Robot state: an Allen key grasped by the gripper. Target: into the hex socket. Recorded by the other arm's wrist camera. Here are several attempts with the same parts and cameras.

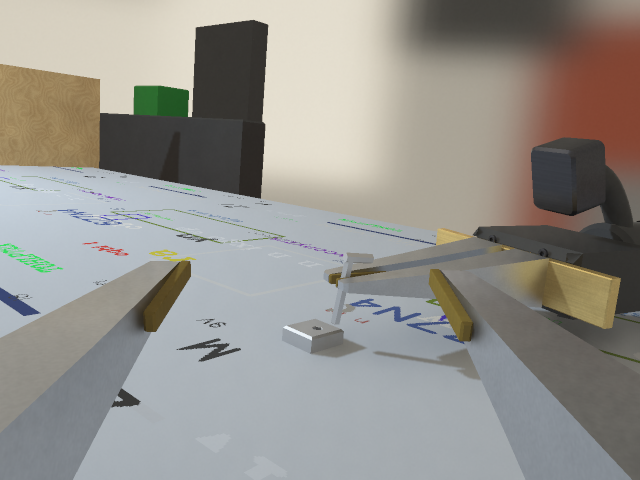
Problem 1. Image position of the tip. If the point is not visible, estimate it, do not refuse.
[335, 322]
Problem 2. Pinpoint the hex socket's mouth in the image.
[317, 328]

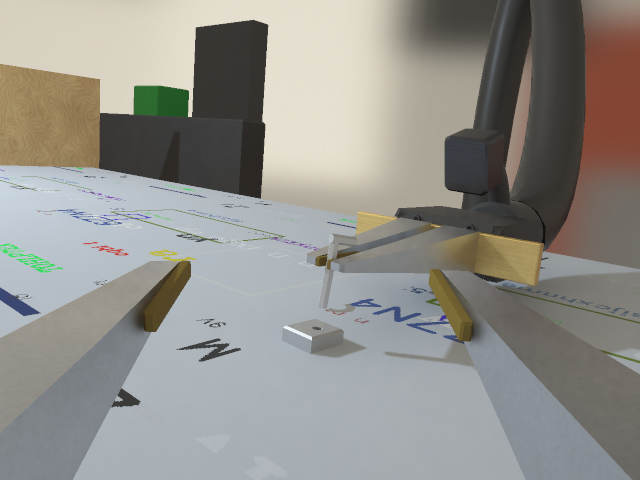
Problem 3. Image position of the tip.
[322, 307]
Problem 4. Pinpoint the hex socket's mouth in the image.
[317, 328]

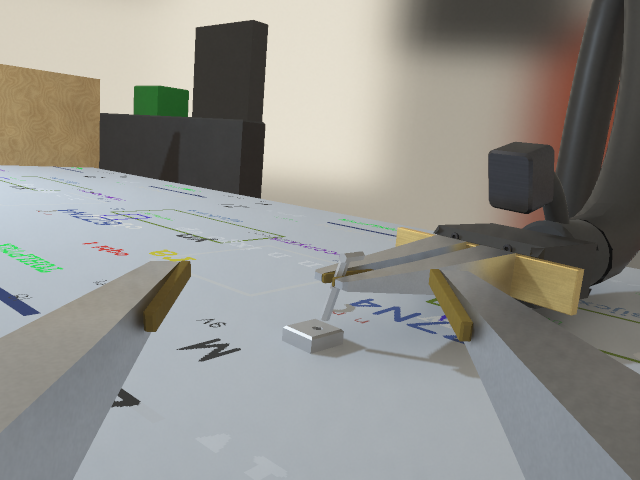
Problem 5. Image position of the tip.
[324, 319]
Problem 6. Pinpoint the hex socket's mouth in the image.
[317, 328]

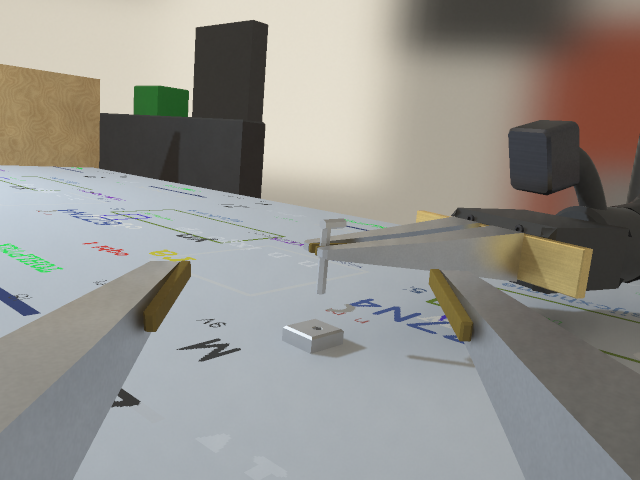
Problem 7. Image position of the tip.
[320, 293]
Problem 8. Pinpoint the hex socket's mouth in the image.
[317, 328]

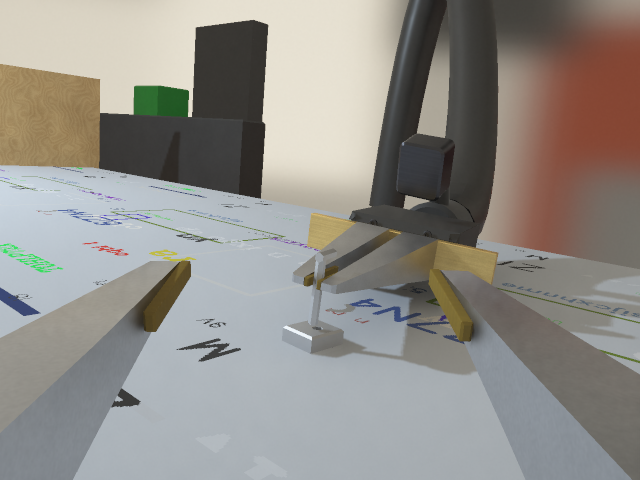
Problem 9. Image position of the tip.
[312, 324]
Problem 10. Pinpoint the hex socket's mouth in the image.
[317, 328]

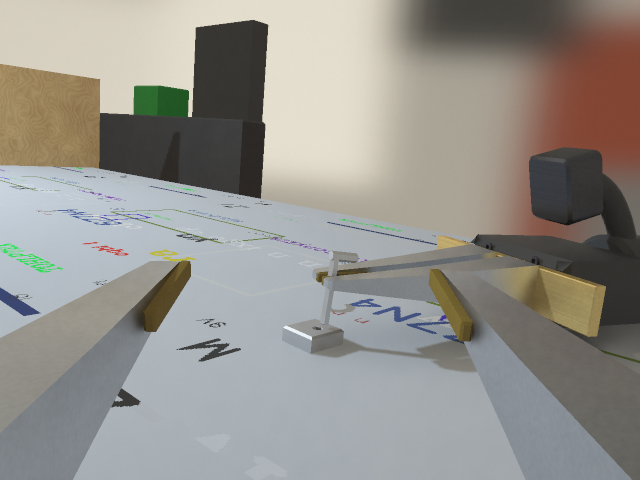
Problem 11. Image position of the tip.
[324, 323]
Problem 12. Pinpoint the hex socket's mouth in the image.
[317, 328]

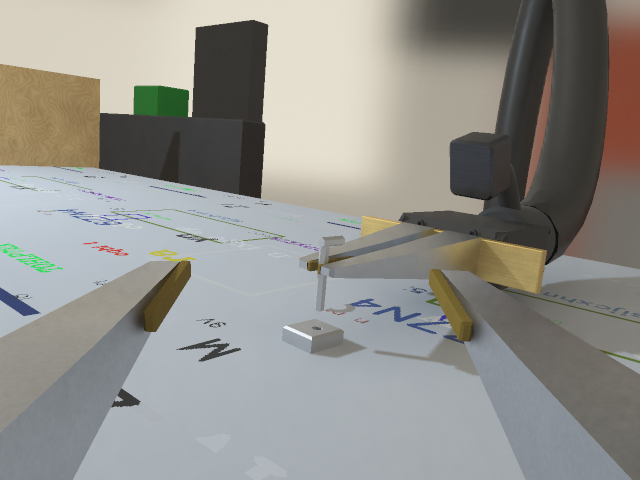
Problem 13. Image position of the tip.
[319, 310]
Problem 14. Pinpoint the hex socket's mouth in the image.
[317, 328]

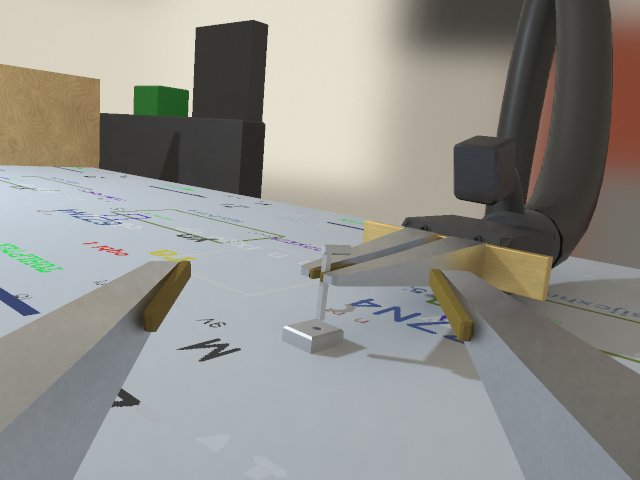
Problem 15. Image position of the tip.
[319, 319]
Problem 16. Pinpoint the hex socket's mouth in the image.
[317, 328]
